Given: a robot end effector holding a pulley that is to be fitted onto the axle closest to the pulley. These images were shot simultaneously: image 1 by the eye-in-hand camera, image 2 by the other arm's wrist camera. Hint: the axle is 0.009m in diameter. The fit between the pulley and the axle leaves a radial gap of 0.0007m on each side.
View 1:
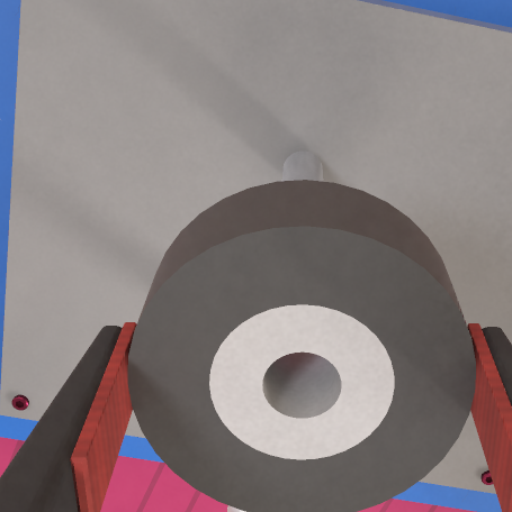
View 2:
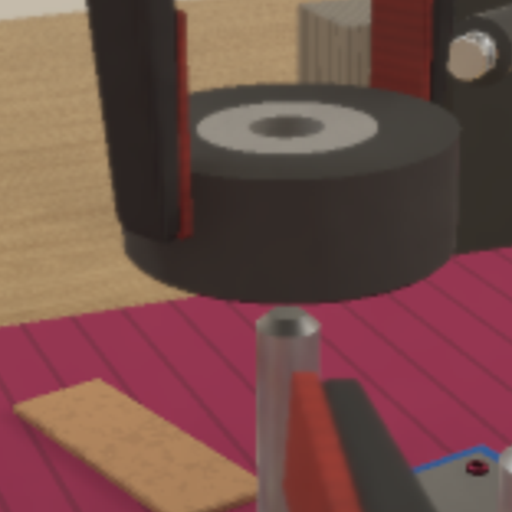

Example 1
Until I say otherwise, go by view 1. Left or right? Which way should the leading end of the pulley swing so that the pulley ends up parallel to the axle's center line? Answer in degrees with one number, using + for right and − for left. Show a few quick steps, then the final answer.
Leading end at (302, 321)
10 mm back along its center line: (302, 357)
If it were straight, that would be at (302, 357)
The difference has a component of 0.0 px left
At about 7.22 px/mm, that's 0.0 / 7.22 = 0.0 mm
Its rear end leans asin(0.0 / 10) = 0° that way
=> 0

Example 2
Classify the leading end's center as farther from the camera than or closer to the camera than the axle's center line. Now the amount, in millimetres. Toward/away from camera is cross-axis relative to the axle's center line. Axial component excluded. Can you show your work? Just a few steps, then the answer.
View 1: leading end at (302, 321), axle at (302, 289)
View 2: leading end at (287, 244), axle at (287, 312)
Let g be the gap along the axis, d the offset away from view 1's camera, and s the offset to the right in view 1
s ≈ 0.0 mm
In view 1 it looks 4.8 mm out along the axis: 0.46 g + 0.89 d = 4.8
In view 2 it looks 9.6 mm out along the axis: 0.92 g - 0.27 d + 0.29 s = 9.6
Solving: g = 10.4 mm, d = 0.0 mm
=> 0.0 mm
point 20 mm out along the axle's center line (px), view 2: (286, 178)
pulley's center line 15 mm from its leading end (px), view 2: (286, 141)
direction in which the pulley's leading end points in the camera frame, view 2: [0.06, 0.94, 0.35]
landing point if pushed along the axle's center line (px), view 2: (287, 312)
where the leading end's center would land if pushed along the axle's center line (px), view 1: (302, 289)
